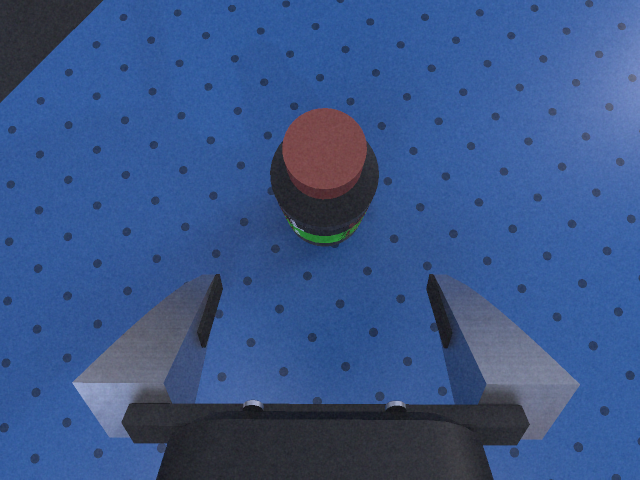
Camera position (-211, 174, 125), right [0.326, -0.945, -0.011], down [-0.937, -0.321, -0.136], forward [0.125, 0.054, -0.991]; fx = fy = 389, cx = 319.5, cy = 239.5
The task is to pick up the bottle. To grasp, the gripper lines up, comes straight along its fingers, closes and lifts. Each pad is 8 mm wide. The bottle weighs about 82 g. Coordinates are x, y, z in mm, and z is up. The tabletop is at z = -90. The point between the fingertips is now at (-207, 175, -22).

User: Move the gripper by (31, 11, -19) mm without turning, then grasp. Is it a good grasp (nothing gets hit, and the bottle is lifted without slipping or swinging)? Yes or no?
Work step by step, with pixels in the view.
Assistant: Open fingertips: (235, 206) and (412, 205)
Their height above the table: 49 mm
Way in: clear.
The fingers overlap it by 19 mm from their tips.
Width at the pads: 40 mm
Once gripped, the pads press on it about 20° from head-on.
Weight: about 82 g
Center of mass: (324, 189)
The pads can hold that.
Answer: Yes
